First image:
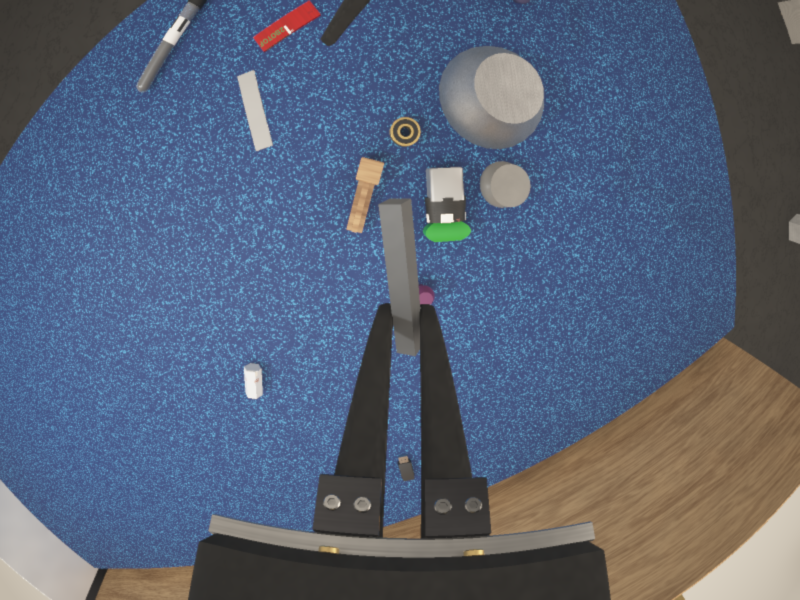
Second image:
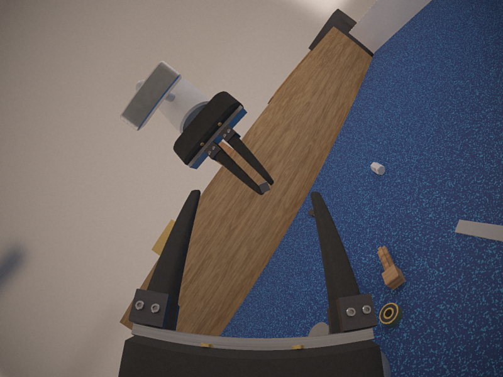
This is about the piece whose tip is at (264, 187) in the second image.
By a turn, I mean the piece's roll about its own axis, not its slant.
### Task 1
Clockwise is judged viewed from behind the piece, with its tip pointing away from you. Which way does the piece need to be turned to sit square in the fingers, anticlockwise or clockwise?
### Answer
clockwise
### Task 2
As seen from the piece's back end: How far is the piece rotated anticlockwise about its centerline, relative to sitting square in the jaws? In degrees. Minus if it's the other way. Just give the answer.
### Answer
23.5
